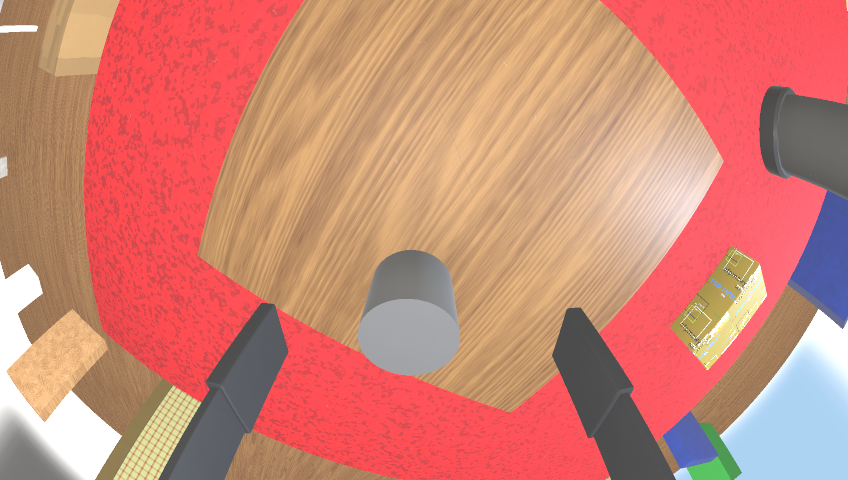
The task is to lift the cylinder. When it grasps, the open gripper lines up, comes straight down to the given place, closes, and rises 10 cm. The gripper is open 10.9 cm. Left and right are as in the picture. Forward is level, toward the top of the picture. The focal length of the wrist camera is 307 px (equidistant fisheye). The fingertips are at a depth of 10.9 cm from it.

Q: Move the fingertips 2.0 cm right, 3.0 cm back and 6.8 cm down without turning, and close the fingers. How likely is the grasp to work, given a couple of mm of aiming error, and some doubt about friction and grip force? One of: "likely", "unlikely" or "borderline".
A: likely

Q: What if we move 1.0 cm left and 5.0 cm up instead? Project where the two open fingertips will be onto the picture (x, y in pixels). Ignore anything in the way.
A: (202, 423) and (581, 443)

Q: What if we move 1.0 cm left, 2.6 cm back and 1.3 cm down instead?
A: (287, 352) and (516, 359)

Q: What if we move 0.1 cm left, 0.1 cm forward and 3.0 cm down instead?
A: (304, 289) and (535, 292)

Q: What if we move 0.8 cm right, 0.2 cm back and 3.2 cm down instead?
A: (322, 292) and (549, 294)

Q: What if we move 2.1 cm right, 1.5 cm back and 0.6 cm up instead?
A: (334, 370) and (596, 362)

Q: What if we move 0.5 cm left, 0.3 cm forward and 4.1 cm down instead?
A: (302, 272) and (520, 276)

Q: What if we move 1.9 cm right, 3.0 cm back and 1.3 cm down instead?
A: (345, 363) and (569, 359)

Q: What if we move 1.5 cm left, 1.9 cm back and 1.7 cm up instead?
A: (247, 386) and (524, 400)
